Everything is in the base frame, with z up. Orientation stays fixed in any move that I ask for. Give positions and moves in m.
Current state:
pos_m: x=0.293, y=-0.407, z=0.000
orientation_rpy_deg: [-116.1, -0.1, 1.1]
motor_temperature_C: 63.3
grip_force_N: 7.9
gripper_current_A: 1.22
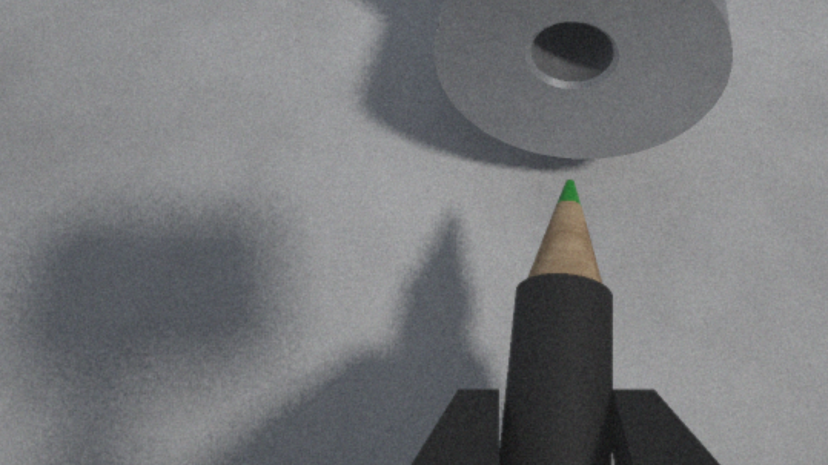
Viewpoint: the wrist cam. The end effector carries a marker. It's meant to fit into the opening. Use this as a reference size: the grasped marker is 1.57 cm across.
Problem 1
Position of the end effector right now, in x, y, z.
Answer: x=0.293, y=-0.407, z=0.000
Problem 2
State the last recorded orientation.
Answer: [-116.1, -0.1, 1.1]
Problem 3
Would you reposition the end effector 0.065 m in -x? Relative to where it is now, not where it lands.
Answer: x=-0.065, y=0.000, z=0.000
